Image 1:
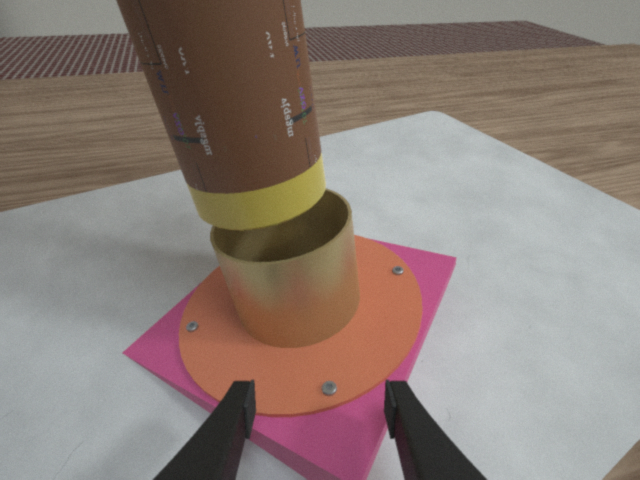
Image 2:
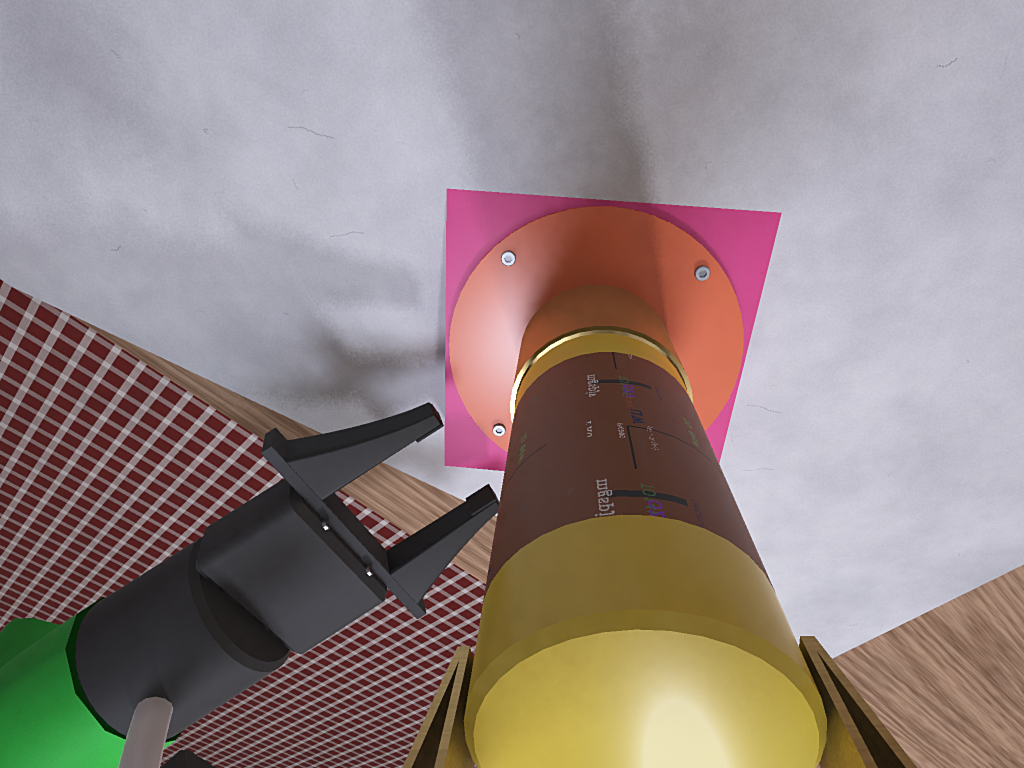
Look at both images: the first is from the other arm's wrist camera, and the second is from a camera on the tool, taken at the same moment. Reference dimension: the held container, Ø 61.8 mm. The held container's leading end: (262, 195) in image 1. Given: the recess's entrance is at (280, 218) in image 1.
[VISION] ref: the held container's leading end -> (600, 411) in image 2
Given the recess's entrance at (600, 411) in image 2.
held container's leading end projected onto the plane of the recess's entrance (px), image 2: (598, 395)
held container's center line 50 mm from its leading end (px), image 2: (610, 493)

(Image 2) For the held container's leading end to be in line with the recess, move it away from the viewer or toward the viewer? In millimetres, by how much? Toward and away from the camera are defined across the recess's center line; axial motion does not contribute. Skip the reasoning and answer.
away, 6.8 mm

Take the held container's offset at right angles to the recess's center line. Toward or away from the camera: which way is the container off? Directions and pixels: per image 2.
Toward the camera
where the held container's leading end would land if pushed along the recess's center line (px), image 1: (268, 218)
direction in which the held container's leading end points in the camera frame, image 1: [0.13, 0.81, 0.58]
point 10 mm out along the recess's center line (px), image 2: (601, 423)
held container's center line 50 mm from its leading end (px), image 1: (234, 86)
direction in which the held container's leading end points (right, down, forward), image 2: [0.08, -0.42, 0.90]
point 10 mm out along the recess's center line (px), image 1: (276, 201)
